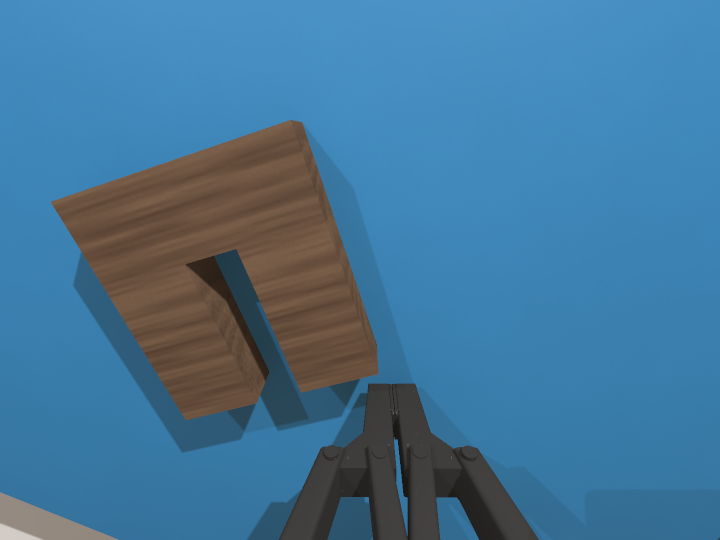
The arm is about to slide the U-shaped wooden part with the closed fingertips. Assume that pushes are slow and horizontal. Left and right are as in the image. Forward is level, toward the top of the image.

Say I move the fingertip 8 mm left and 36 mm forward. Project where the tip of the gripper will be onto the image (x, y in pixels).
(374, 318)

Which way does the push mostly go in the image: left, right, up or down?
up

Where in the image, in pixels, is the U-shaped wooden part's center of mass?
(235, 277)

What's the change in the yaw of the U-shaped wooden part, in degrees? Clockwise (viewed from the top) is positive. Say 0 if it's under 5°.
-14
